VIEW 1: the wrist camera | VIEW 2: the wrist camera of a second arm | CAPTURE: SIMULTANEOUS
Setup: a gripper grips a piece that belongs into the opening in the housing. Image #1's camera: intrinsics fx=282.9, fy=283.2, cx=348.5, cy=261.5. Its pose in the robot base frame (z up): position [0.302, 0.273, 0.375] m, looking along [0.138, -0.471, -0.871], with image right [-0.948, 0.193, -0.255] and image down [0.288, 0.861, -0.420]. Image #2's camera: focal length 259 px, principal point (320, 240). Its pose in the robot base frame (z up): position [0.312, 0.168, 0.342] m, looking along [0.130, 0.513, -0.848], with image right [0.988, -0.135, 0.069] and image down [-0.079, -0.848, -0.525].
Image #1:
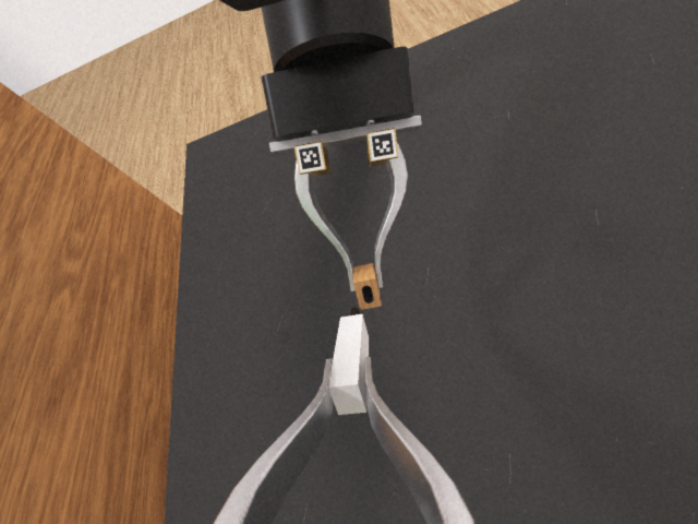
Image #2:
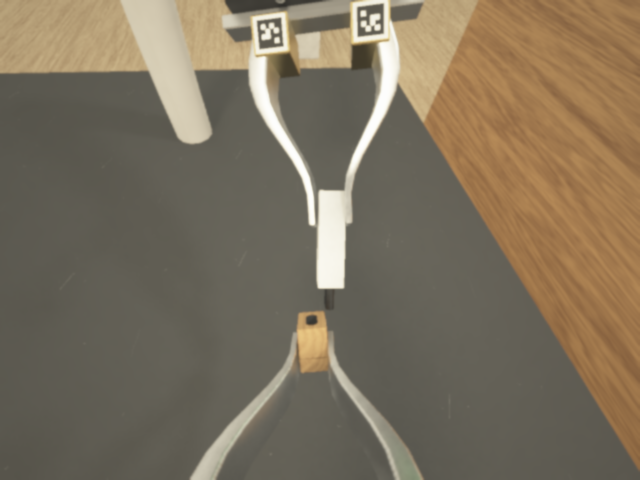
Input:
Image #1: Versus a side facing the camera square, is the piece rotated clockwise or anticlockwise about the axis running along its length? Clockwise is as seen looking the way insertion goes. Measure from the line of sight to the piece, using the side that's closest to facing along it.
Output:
Anticlockwise

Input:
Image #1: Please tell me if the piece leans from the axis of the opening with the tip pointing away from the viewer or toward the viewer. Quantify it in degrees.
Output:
Toward, 1°

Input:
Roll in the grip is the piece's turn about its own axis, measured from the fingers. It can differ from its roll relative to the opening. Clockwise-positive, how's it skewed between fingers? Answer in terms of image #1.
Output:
-9°

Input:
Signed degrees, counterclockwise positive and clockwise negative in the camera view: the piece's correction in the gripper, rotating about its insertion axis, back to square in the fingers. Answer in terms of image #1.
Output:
-9°

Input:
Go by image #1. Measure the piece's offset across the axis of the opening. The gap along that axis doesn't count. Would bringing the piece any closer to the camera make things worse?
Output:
No

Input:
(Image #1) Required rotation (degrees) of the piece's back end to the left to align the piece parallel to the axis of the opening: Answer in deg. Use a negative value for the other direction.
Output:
-4

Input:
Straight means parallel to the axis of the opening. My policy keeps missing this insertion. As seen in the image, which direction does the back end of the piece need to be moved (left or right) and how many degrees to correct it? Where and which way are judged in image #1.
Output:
Right, 4 degrees
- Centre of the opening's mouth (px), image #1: (367, 294)
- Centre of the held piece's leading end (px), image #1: (356, 314)
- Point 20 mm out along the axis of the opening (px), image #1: (369, 311)
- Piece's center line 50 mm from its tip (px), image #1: (350, 370)
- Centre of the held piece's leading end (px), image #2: (328, 306)
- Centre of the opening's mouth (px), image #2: (311, 319)
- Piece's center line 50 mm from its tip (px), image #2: (330, 223)
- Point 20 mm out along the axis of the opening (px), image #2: (309, 284)
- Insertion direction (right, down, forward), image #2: [0.06, 0.99, 0.12]
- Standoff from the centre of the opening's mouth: 2 mm
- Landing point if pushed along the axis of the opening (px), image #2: (329, 309)
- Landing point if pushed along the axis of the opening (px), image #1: (356, 312)
